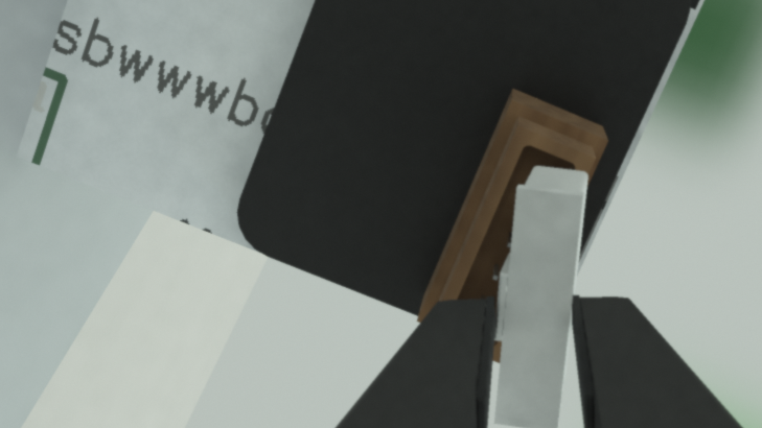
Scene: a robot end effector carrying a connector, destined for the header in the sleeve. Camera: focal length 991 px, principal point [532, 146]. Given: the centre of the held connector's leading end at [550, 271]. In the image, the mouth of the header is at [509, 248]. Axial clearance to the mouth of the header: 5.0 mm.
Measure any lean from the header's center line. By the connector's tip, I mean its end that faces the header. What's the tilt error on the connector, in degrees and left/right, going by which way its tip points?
7° right
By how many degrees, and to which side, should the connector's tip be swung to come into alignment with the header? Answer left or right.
7 degrees, left
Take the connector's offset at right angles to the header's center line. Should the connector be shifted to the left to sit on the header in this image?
Yes
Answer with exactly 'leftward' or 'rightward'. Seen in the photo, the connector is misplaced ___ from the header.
rightward
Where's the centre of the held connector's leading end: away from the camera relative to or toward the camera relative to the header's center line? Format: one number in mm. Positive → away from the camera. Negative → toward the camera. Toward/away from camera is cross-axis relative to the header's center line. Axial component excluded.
+2.2
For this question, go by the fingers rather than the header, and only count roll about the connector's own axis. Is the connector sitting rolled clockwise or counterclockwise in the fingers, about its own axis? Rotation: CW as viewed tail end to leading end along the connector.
Clockwise
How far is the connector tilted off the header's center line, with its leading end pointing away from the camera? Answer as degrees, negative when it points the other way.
+1
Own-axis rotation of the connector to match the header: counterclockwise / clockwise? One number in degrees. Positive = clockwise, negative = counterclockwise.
+18
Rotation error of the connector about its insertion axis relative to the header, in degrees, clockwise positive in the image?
-18
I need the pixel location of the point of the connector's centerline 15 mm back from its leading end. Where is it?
[539, 304]
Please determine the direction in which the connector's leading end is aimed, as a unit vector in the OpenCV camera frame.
[0.11, -0.19, 0.97]
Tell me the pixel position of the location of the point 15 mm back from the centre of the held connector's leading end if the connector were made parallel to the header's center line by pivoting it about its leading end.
[552, 306]
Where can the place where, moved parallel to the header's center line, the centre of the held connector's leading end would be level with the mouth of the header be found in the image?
[549, 260]
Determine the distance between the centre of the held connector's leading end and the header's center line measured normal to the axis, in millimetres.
6.6 mm
